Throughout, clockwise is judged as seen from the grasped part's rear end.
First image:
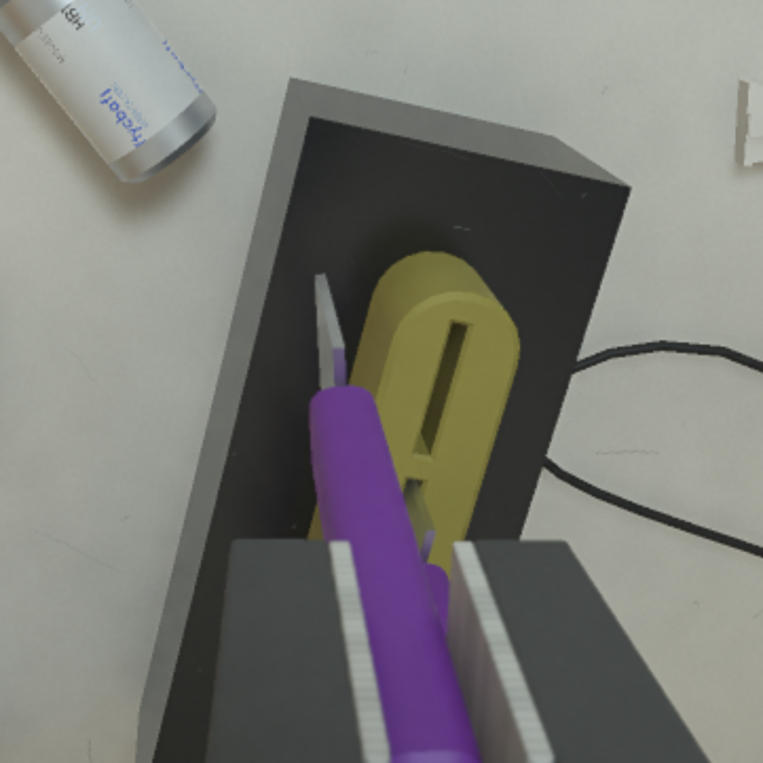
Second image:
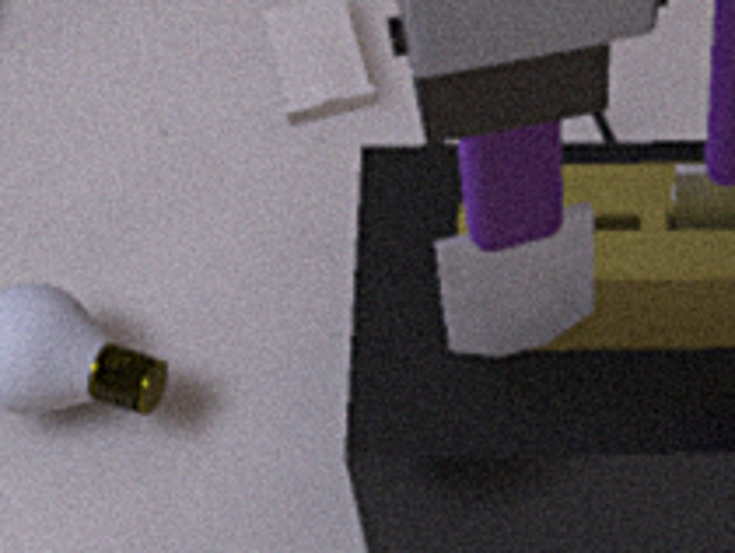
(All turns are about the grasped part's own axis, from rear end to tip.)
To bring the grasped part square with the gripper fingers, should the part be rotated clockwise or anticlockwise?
clockwise
